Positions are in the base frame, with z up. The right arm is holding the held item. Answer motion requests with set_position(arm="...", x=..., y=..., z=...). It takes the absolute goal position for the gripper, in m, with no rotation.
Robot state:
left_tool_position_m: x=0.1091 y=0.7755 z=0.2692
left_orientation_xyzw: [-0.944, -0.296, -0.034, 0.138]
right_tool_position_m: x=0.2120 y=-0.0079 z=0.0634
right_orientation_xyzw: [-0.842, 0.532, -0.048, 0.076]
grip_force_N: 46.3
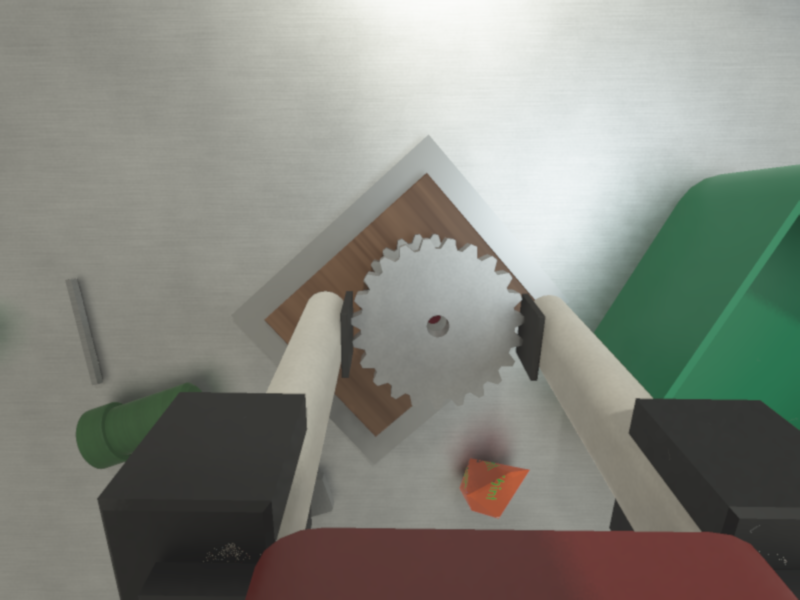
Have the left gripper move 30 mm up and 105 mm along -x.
set_position(arm="left", x=0.0041, y=0.7755, z=0.2992)
